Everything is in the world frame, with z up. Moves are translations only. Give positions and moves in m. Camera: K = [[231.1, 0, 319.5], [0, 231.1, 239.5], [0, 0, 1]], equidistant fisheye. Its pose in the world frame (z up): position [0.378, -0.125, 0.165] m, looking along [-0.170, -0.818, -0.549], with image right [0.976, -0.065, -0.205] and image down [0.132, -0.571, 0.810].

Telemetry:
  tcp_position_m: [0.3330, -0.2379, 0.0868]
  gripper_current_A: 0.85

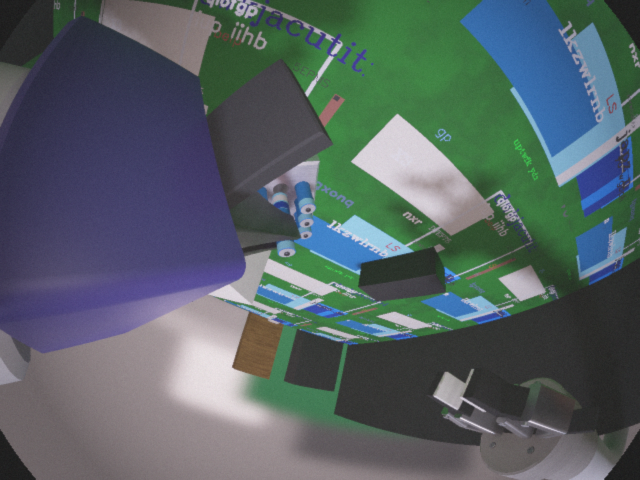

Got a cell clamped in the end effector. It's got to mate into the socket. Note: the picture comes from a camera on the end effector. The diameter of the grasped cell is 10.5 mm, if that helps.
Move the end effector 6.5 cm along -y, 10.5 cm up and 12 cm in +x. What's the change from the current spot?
[0.1200, -0.0650, 0.1050]
